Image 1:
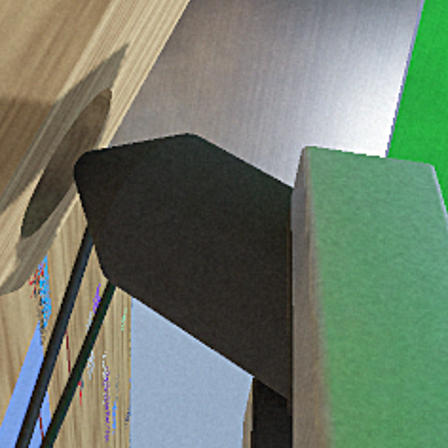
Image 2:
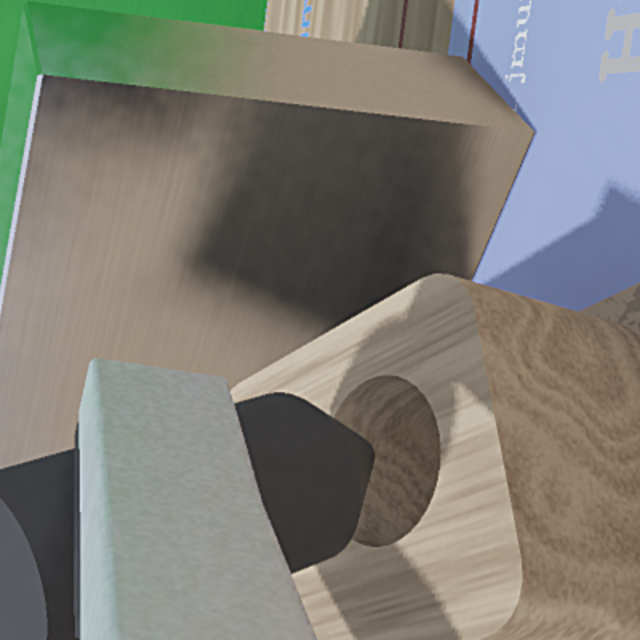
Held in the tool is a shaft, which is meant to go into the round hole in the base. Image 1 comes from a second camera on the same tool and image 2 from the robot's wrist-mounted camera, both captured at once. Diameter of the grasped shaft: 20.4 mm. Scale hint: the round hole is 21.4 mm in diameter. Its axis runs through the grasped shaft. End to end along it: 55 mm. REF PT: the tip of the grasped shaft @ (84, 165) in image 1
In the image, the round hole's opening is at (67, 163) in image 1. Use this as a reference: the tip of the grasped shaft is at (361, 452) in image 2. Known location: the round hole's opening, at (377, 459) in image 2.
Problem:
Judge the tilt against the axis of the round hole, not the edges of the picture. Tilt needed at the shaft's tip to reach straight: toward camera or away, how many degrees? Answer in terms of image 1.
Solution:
Toward, 23°

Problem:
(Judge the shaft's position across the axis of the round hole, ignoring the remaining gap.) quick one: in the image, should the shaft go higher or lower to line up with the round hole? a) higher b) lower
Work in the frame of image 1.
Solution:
b

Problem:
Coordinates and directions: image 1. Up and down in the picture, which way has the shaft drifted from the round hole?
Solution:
Up

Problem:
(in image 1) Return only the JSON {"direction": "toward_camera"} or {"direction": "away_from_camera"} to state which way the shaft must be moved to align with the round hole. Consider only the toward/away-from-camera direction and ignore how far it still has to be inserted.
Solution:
{"direction": "toward_camera"}

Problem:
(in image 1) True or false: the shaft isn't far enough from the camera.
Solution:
False
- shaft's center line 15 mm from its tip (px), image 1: (174, 220)
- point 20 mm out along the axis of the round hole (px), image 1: (206, 240)
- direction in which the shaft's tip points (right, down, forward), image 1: [-0.80, -0.39, 0.46]
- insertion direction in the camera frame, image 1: [-0.88, -0.47, 0.09]
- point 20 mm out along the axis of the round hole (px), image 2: (246, 434)
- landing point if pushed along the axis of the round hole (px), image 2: (373, 455)
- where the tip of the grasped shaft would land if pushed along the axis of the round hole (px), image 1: (71, 158)

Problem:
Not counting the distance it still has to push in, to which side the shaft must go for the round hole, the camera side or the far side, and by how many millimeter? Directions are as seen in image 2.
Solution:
To the camera side, 1.0 mm.

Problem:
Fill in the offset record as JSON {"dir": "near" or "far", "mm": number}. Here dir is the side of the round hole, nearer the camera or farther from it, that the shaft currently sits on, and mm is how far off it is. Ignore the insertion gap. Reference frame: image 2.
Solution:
{"dir": "far", "mm": 1.0}
